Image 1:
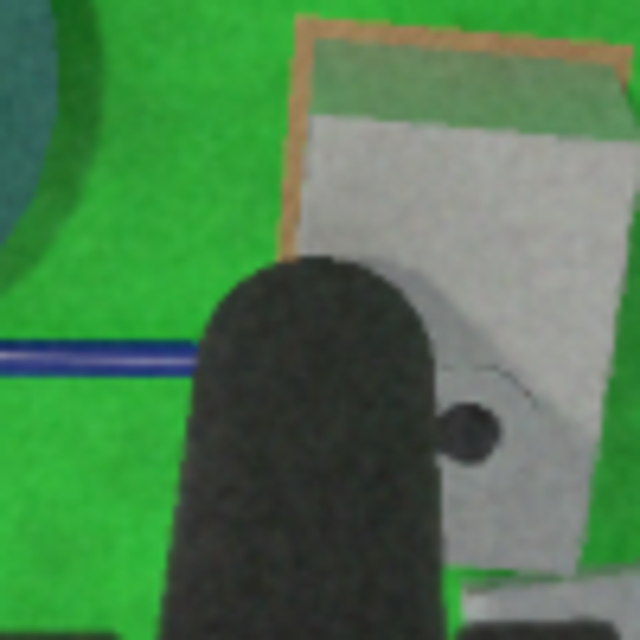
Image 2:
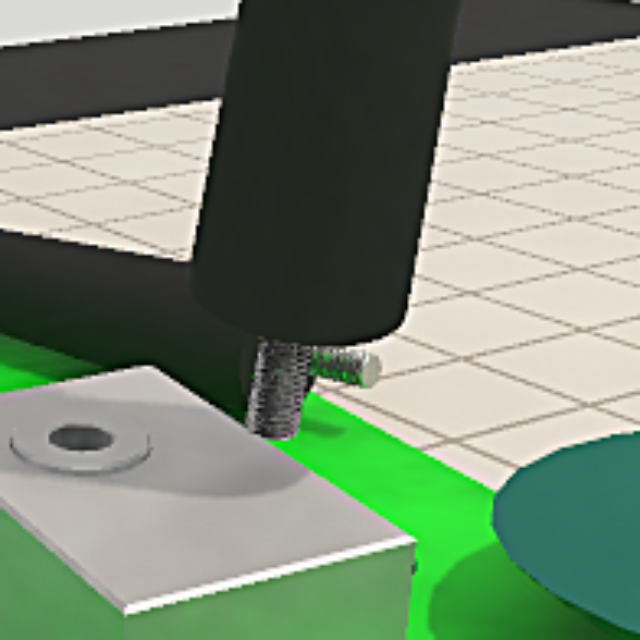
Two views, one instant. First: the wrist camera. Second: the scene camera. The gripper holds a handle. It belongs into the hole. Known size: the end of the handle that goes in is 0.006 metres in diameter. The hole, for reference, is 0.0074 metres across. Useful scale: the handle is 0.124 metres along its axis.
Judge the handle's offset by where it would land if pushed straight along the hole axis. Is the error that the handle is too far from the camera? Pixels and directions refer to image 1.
No

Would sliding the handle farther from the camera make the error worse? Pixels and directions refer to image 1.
No

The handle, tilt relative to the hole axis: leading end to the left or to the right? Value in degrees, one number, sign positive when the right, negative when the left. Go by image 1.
-1

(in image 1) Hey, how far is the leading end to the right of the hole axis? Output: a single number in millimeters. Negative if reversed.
-16

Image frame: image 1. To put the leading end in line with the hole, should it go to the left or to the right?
right

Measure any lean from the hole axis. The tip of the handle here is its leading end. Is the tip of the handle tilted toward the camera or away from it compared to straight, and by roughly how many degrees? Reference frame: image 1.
Away from the camera, 9°
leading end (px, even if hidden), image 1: [317, 331]
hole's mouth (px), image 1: [467, 434]
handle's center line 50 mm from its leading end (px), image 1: [310, 477]
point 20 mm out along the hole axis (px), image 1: [477, 519]
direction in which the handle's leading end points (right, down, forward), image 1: [-0.01, -0.27, 0.96]
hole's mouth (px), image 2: [80, 436]
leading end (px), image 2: [271, 428]
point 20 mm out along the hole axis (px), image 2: [86, 271]
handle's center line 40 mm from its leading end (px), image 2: [332, 98]
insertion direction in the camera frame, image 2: [-0.01, 0.93, 0.36]
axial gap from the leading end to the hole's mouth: 2 mm
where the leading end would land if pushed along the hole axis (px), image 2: [269, 448]
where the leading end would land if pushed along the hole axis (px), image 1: [317, 322]

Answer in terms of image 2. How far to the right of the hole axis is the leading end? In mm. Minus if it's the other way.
21

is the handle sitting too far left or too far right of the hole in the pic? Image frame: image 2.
too far right
